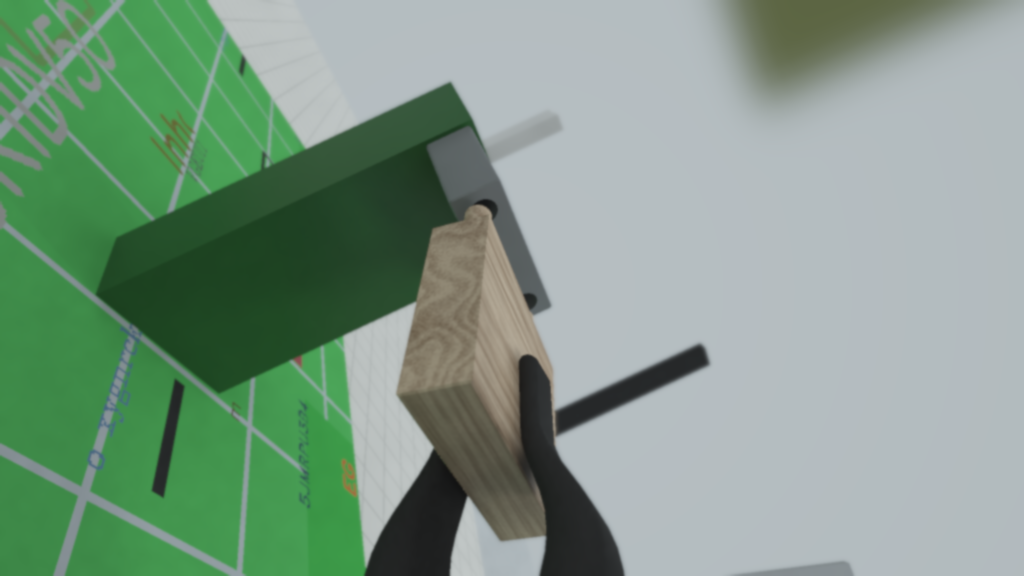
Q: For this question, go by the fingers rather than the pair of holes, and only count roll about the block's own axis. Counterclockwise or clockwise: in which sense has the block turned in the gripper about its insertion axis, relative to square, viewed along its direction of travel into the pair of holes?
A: Clockwise

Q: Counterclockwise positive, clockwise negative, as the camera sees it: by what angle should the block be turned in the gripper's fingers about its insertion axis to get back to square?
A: 3°

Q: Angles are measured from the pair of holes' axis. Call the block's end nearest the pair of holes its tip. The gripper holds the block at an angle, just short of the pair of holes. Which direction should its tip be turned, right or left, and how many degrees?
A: Left, 17 degrees

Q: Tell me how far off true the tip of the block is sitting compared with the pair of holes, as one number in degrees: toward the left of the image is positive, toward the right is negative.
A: -17°

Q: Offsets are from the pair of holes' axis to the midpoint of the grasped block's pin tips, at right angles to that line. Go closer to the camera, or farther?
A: Farther.

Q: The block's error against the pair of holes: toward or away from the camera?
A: Toward

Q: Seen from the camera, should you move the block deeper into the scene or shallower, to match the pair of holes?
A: Deeper

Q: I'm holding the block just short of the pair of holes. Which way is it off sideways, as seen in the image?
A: Left.

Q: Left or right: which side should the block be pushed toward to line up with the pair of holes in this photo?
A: right
